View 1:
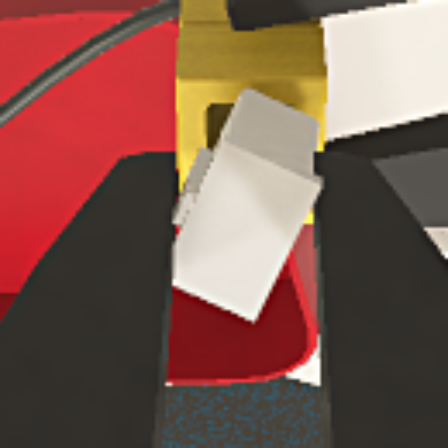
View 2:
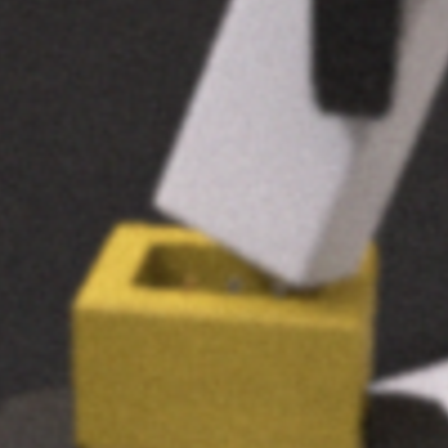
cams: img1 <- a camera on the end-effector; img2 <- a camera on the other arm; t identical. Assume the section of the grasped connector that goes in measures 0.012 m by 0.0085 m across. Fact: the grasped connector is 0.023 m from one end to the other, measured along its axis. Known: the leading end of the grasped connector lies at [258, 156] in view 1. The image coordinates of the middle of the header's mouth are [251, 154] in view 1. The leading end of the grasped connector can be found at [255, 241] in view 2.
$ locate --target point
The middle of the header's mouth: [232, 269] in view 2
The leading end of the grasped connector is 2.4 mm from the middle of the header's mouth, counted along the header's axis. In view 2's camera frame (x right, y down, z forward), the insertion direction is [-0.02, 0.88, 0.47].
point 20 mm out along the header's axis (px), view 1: [251, 284]
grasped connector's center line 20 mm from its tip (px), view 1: [241, 222]
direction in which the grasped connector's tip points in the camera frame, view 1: [0.13, -0.32, 0.94]
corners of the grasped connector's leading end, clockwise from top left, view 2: [149, 206], [212, 195], [358, 276], [302, 291]
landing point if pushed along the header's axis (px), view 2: [254, 275]
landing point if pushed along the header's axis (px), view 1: [257, 142]

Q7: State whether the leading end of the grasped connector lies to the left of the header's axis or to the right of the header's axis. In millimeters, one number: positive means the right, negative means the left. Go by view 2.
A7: 1

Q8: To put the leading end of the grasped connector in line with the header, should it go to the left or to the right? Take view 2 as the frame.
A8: left

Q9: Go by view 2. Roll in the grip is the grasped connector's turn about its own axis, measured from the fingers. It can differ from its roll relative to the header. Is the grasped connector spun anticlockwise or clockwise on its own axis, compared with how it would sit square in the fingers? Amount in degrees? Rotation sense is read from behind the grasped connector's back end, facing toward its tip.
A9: clockwise, 24 deg

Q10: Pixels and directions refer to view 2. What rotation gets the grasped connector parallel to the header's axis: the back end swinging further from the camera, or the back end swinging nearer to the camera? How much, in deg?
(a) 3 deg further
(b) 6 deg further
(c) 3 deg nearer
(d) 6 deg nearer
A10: c

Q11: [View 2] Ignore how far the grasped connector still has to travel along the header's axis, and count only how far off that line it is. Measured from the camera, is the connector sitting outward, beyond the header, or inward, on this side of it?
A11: Inward

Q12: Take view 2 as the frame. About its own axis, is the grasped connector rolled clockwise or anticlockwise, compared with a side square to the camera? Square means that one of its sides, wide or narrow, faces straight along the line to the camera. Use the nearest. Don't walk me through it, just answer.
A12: clockwise

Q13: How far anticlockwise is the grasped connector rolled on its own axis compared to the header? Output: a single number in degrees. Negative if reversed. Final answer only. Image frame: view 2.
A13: -23

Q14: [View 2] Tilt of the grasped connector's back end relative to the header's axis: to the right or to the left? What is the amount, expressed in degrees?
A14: right, 19 deg
